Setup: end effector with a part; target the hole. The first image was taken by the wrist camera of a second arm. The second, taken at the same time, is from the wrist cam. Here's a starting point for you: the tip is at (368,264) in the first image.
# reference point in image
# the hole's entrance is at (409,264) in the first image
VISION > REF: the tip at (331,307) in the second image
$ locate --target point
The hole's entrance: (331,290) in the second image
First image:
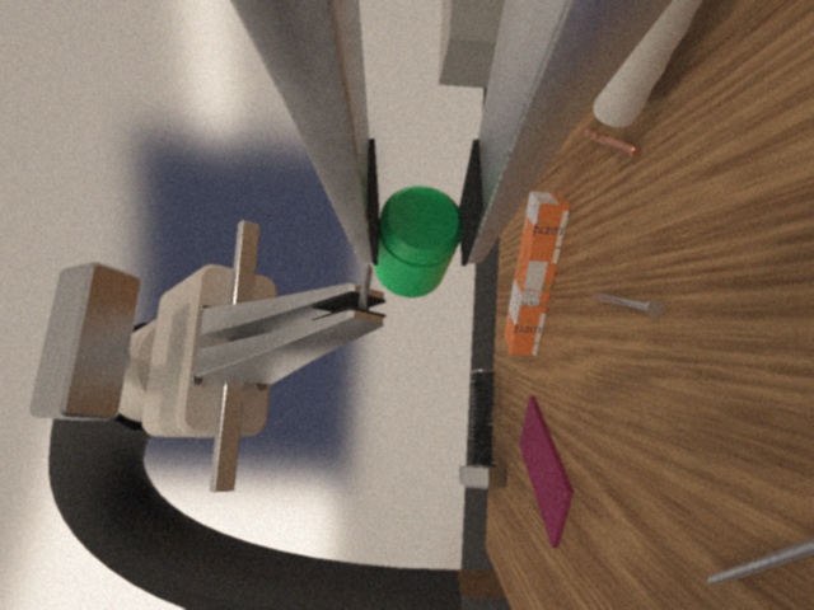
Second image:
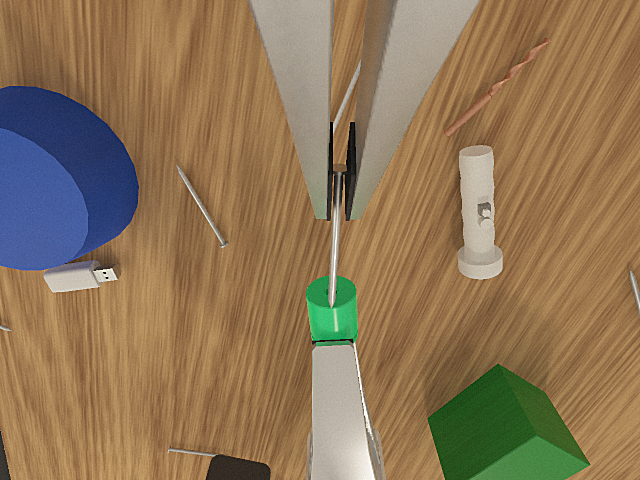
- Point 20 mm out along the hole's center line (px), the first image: (401,293)
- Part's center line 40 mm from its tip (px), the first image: (362,303)
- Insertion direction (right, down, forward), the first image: [0.12, -0.35, -0.93]
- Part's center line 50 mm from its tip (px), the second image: (339,174)
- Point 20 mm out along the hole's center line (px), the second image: (327,245)
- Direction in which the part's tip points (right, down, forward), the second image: [-0.03, 0.83, 0.55]
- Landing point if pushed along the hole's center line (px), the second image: (331,310)
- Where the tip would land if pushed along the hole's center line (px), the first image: (369,262)

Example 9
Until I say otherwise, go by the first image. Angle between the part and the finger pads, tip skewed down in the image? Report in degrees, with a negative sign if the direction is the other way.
1

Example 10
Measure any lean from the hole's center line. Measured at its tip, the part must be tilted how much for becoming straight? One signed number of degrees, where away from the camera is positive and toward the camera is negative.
+6°

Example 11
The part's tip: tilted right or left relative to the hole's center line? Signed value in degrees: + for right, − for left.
1

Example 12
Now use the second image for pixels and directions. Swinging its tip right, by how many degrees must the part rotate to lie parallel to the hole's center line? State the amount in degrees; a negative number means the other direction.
6

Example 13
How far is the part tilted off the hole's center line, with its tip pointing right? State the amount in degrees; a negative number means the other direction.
-6
